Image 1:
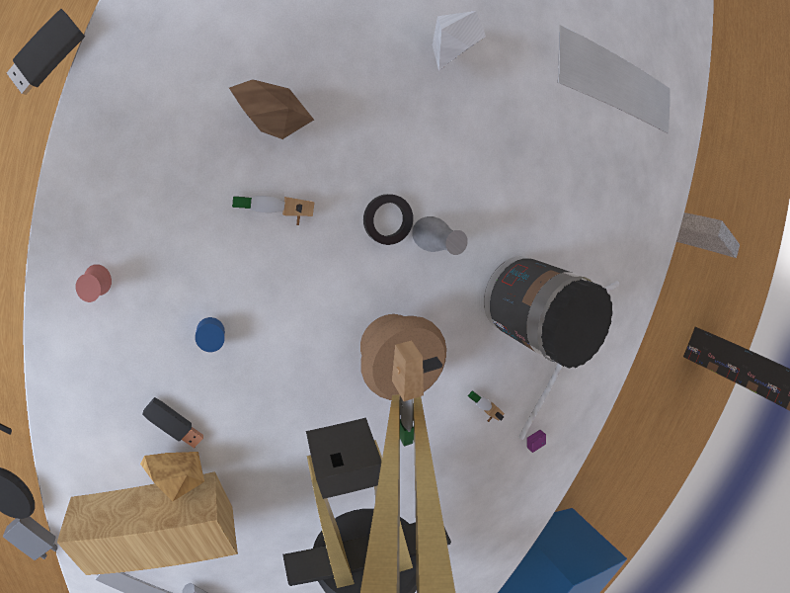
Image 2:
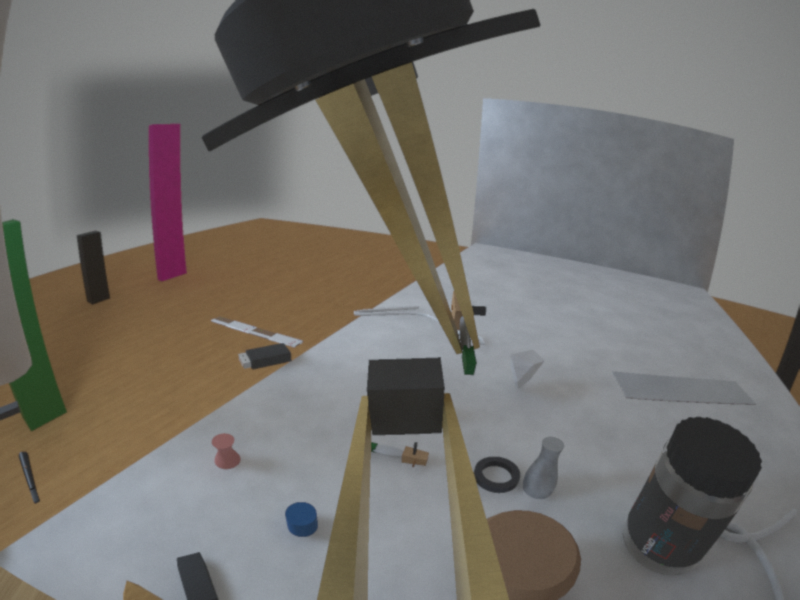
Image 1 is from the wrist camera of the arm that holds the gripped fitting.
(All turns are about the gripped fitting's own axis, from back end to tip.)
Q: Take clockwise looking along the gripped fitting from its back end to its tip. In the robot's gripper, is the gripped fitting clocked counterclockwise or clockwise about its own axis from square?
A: counterclockwise
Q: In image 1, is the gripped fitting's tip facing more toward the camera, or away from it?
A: away
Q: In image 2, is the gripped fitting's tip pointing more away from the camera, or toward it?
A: toward
